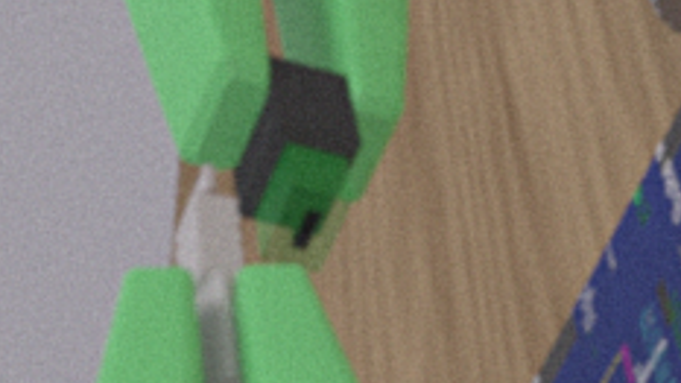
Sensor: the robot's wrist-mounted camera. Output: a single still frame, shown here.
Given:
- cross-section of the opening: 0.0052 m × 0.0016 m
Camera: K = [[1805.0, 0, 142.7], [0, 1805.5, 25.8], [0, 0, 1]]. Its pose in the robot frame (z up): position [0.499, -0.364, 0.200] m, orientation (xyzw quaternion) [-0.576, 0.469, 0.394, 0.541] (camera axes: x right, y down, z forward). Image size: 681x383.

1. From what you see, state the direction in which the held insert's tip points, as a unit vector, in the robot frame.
[0.55, 0.83, 0.07]
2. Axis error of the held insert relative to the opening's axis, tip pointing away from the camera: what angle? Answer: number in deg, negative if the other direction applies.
0
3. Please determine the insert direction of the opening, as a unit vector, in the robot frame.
[0.55, 0.83, 0.07]
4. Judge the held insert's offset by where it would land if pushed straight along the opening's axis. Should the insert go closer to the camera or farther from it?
Farther
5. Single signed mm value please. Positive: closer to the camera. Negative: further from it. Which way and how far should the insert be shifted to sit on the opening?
-8.6
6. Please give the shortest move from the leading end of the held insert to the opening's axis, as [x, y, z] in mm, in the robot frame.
[-2.7, 2.8, -12.8]
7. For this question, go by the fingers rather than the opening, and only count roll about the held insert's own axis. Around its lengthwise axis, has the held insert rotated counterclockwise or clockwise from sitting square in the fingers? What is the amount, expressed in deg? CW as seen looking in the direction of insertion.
17° clockwise
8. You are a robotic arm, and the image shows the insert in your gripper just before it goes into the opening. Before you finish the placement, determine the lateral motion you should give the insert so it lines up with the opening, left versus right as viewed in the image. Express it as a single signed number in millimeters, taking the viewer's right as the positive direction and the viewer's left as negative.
+10.3 mm
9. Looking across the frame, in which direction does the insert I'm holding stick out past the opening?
To the left.
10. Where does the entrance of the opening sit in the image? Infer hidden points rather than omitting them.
[306, 229]
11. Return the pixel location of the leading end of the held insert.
[202, 180]
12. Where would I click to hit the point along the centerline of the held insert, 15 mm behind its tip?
[210, 272]
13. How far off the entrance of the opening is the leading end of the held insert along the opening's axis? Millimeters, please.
0.6 mm
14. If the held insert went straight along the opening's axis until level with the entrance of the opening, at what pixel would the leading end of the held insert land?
[202, 177]
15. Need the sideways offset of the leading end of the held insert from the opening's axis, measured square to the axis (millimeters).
13.4
